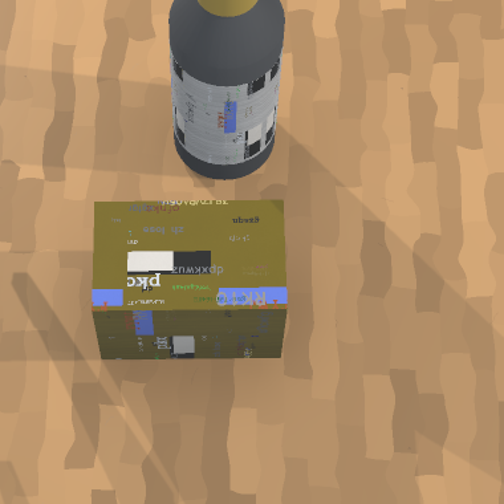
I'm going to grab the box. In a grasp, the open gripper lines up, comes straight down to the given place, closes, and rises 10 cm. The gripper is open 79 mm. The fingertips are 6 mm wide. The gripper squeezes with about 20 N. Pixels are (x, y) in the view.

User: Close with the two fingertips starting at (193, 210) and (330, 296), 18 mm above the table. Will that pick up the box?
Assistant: No.
